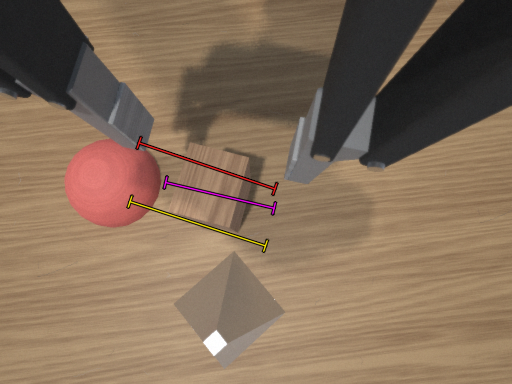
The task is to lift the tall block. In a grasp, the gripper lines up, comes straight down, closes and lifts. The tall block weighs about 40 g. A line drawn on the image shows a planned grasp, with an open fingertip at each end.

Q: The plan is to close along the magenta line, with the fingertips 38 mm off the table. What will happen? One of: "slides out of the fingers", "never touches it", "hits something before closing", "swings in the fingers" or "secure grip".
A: secure grip

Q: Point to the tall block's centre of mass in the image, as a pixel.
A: (218, 195)
